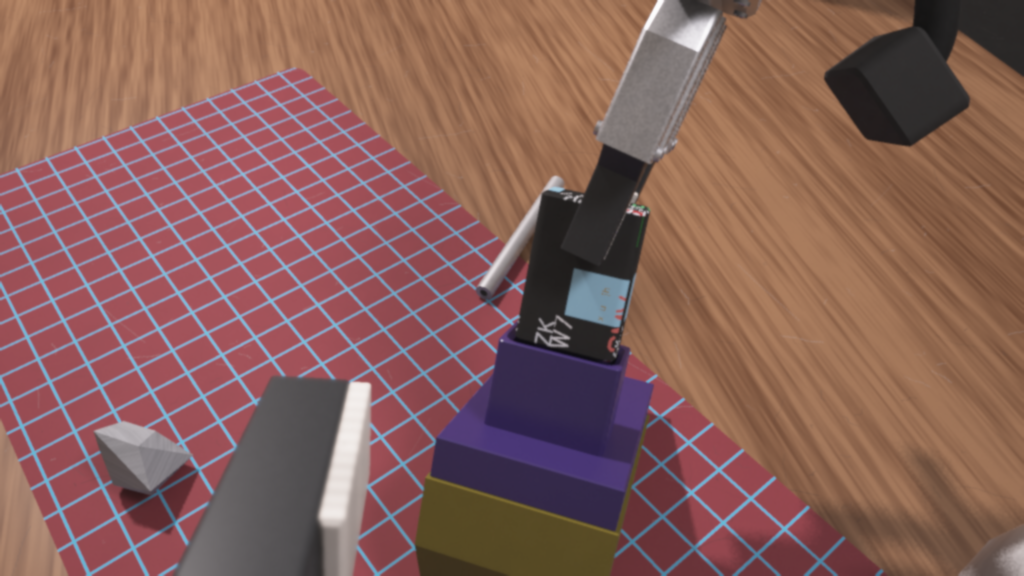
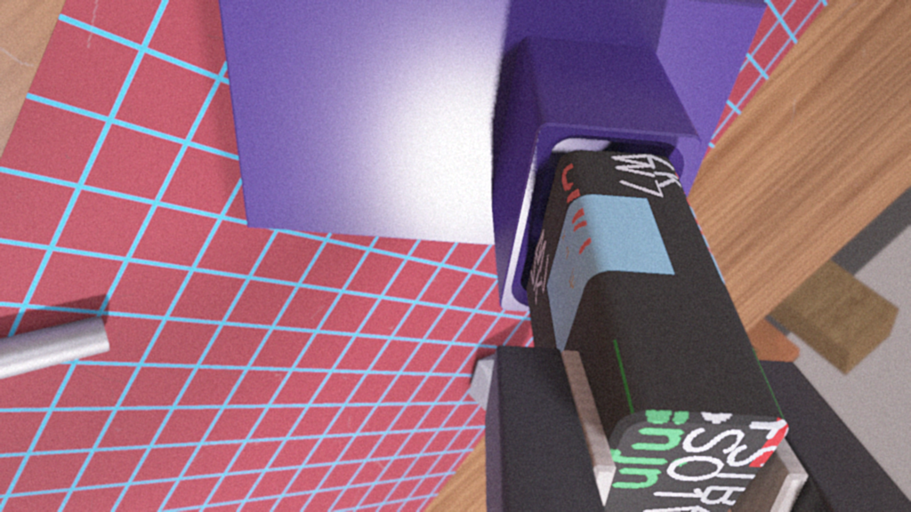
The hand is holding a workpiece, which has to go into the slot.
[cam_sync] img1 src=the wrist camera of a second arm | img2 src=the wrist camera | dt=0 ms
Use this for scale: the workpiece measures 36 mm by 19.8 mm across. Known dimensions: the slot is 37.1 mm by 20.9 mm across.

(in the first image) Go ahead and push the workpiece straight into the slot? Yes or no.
Yes. It's lined up and straight, so push it straight in.
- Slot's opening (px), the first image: (566, 343)
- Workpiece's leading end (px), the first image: (567, 343)
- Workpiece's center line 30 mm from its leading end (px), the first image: (584, 263)
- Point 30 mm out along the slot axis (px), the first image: (582, 263)
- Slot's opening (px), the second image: (590, 233)
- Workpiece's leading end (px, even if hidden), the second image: (593, 232)
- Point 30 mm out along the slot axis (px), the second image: (623, 361)
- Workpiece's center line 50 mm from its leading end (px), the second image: (657, 482)
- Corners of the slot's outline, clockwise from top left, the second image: (555, 143), (678, 153), (619, 306), (518, 299)
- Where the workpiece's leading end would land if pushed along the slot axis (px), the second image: (593, 231)
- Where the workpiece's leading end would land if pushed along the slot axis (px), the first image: (567, 343)
